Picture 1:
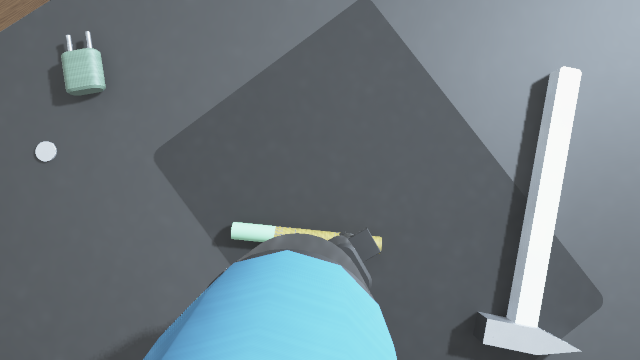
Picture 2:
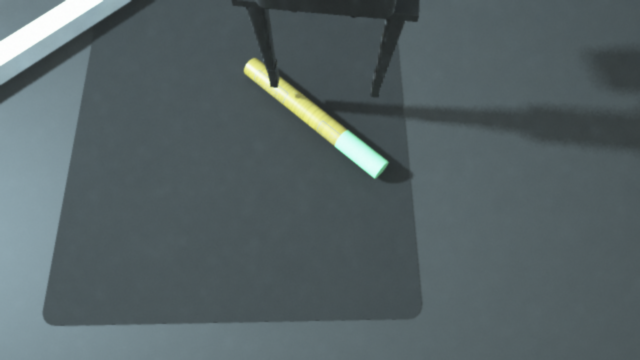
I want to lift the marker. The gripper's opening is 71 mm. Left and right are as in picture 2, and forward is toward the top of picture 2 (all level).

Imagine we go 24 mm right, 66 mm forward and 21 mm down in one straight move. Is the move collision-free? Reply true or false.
true
